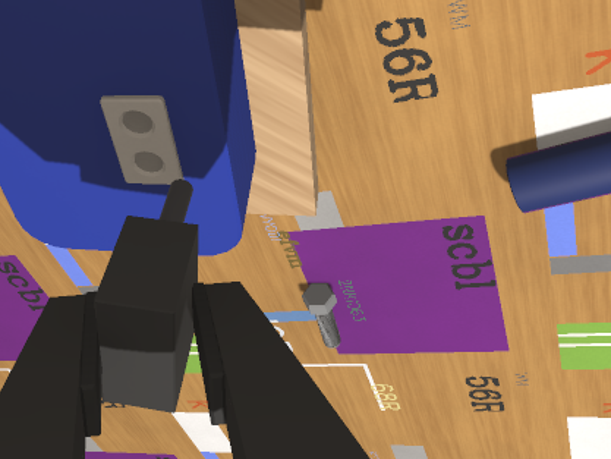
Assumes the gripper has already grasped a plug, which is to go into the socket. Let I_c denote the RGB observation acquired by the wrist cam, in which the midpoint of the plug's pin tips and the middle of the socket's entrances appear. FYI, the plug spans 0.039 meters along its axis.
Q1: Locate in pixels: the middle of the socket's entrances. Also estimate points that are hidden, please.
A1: (142, 144)
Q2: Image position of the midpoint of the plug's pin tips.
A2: (181, 211)
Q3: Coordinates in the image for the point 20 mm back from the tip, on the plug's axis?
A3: (160, 279)
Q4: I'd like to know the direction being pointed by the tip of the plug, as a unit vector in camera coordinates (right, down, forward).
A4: [0.21, -0.57, 0.80]
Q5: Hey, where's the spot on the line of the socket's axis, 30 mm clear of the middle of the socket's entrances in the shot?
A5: (106, 256)
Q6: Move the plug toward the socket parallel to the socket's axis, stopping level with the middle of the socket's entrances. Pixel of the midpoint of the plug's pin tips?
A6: (193, 162)
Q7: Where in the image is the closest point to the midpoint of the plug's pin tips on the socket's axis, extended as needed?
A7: (127, 193)
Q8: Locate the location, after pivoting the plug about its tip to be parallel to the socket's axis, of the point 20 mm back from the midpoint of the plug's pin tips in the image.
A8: (161, 293)
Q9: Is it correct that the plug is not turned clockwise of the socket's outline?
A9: No
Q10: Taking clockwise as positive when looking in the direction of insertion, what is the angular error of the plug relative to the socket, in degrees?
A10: 8°
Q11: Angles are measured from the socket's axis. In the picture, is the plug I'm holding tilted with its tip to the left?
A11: No
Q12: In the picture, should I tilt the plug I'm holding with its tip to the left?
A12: Yes
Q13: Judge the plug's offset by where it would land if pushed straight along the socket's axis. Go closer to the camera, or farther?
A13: Closer.
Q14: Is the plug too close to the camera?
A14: No.
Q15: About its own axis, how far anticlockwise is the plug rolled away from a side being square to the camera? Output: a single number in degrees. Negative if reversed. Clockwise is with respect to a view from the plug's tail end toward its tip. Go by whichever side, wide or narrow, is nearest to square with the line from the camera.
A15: 13
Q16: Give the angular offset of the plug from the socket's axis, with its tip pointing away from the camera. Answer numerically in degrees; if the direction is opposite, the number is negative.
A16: 11
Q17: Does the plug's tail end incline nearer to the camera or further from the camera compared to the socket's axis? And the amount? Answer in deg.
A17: 11° nearer
